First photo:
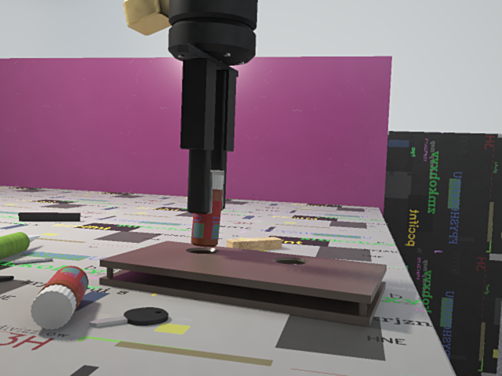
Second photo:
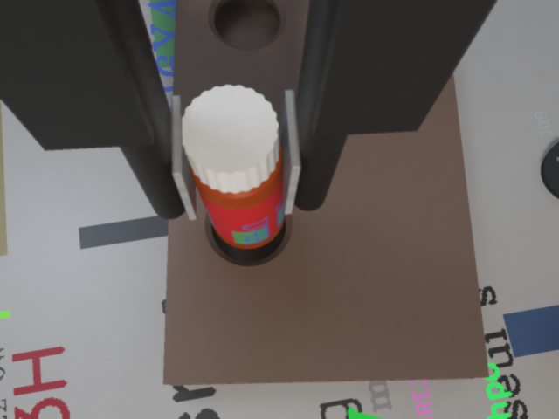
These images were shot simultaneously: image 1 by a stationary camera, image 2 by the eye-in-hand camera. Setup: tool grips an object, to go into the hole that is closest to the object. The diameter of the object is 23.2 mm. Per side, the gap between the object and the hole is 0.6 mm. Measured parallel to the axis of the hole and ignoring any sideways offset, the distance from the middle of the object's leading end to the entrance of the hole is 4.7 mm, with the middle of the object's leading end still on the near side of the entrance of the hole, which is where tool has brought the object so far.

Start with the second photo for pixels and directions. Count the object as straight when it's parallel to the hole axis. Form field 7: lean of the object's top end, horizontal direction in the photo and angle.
Left, 3.4°

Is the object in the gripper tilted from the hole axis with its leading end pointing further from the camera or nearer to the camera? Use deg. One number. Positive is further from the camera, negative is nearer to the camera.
-2.3

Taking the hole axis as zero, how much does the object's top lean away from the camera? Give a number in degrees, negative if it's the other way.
2.3

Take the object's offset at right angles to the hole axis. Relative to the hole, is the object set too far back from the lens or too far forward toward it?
Too far back from the lens, 1.3 mm.

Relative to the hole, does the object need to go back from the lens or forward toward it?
Forward toward the lens, 1.3 mm.

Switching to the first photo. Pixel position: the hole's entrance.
(202, 250)

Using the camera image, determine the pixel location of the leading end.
(204, 245)

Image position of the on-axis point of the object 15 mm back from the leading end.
(205, 227)

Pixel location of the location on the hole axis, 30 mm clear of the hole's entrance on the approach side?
(203, 215)

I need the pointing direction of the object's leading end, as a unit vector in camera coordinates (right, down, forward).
[-0.10, 1.00, 0.02]

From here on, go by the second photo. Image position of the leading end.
(248, 215)

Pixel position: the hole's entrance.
(248, 223)

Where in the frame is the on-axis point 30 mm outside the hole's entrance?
(247, 194)

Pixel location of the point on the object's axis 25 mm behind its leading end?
(242, 186)

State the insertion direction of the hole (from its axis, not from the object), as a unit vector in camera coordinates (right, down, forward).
[-0.04, 0.29, 0.96]

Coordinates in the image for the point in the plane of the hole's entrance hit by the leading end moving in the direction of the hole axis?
(248, 219)

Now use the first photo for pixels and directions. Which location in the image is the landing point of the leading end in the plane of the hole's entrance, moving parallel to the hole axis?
(203, 250)

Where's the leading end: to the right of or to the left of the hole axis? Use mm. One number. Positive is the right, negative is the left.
1.2

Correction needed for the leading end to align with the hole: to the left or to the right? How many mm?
1.2 mm left
